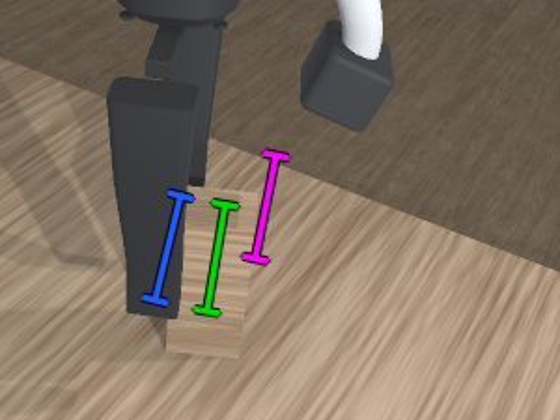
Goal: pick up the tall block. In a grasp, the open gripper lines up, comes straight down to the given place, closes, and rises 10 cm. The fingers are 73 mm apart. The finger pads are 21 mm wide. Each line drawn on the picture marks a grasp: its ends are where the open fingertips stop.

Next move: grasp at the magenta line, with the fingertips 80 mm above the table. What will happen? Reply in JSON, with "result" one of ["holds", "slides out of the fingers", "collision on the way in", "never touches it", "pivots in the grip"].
{"result": "never touches it"}
